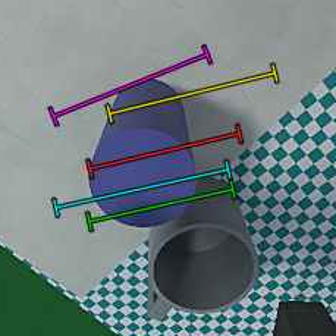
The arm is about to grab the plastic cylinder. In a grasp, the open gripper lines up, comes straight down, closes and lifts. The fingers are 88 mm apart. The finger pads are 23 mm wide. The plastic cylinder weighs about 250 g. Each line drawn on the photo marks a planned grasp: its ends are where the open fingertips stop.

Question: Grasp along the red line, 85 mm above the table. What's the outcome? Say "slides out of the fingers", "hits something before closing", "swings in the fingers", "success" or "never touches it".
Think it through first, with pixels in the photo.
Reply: Open fingertips: (89, 168) and (239, 133)
Way in: clear.
The fingers overlap it by 35 mm from their tips.
Width at the pads: 56 mm
Once gripped, the pads press on it head-on.
Weight: about 250 g
Center of mass: (145, 141), 0 mm horizontally from the middle of where it's gripped
The pads can hold that.
Answer: success
